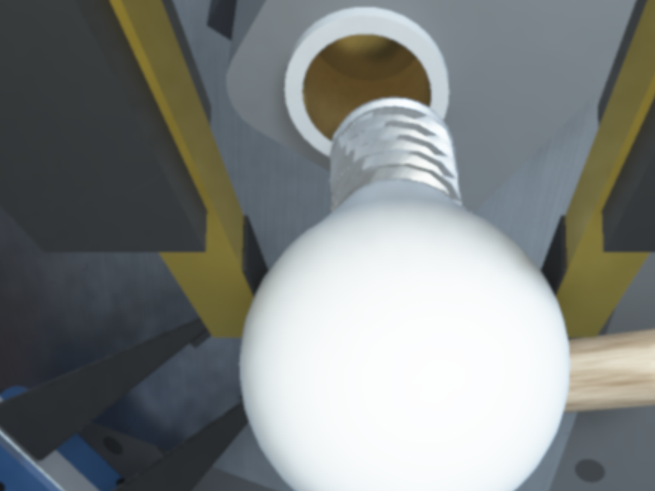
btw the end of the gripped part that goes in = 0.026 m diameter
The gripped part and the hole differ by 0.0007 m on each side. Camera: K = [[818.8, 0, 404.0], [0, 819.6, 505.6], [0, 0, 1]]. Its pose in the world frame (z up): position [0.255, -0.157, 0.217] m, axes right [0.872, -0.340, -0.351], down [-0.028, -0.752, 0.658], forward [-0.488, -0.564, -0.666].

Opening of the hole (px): x=367, y=97
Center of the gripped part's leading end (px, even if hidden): x=392, y=152
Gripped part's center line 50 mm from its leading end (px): x=402, y=334
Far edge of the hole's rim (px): x=367, y=152
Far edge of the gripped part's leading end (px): x=392, y=200
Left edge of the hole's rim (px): x=302, y=96
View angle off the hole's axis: 35°
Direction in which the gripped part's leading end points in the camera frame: [-0.04, -0.86, 0.52]
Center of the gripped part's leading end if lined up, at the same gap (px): x=366, y=143
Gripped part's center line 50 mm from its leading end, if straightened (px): x=394, y=342
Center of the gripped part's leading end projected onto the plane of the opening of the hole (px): x=392, y=106

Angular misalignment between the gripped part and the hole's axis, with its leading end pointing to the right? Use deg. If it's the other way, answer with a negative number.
-2

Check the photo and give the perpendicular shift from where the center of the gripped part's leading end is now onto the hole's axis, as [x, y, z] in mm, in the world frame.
[-3.6, 3.8, 2.6]

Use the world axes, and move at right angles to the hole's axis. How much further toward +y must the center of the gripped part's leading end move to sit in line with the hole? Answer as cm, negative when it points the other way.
+0.38

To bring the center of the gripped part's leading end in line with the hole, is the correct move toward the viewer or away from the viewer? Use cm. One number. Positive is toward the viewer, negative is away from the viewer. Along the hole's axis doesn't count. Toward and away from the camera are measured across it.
+0.22

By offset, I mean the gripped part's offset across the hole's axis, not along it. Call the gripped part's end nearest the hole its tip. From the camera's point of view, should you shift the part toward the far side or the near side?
The near side

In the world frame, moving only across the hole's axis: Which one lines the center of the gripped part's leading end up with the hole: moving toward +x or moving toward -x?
-x

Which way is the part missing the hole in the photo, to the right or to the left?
It's missing it to the right.

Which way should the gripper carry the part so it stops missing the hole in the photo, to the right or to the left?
It should carry it to the left.

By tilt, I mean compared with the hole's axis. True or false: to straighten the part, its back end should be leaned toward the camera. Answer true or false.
false

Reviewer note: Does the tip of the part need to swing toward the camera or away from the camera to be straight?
The tip needs to swing 3° toward the camera.

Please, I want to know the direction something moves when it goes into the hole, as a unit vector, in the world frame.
[-0.22, 0.39, -0.89]

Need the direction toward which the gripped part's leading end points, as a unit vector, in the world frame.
[-0.26, 0.37, -0.89]
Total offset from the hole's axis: 0.58 cm
